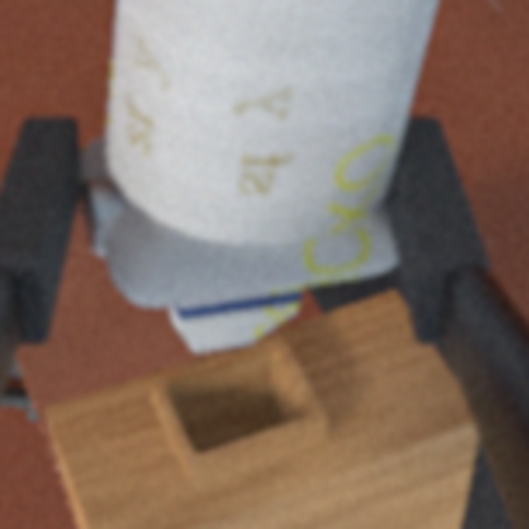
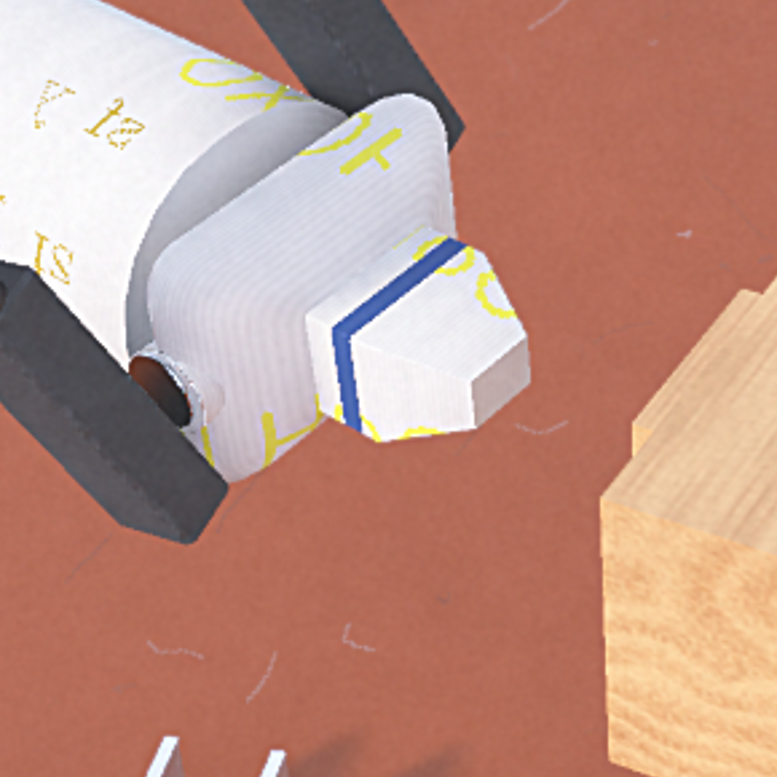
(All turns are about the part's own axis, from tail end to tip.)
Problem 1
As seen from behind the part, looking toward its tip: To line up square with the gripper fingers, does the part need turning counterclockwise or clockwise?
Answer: clockwise

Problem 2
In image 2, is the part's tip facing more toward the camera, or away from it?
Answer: toward
